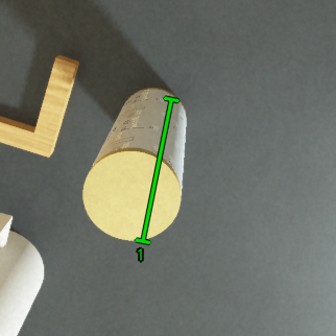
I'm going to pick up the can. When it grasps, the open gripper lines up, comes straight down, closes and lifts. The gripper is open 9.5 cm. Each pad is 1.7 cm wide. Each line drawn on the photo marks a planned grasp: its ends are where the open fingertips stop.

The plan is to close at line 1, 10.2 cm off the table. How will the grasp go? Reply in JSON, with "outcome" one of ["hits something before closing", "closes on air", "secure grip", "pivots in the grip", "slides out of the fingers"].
{"outcome": "secure grip"}
